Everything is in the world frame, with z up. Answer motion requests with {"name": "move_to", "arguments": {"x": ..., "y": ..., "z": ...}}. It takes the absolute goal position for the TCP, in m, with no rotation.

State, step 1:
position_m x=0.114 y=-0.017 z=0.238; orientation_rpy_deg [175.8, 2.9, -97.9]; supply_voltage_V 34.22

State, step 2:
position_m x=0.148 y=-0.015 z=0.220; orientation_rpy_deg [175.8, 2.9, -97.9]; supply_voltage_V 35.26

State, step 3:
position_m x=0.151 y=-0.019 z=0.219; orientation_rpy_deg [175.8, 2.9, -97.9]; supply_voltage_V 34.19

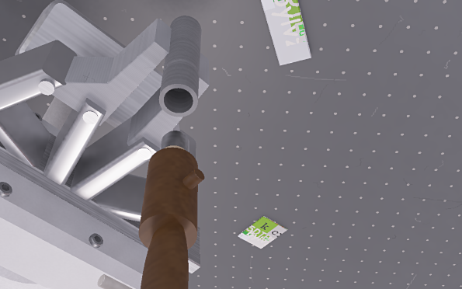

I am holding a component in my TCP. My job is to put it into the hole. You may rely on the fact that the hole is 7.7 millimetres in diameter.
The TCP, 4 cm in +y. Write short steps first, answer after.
Now at x=0.151 y=-0.019 z=0.219
Move by x=0.000 y=0.040 z=0.000
x: 0.151 + 0.000 = 0.151
y: -0.019 + 0.040 = 0.021
z: 0.219 + 0.000 = 0.219
Answer: {"name": "move_to", "arguments": {"x": 0.151, "y": 0.021, "z": 0.219}}
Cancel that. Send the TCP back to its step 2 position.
{"name": "move_to", "arguments": {"x": 0.148, "y": -0.015, "z": 0.220}}
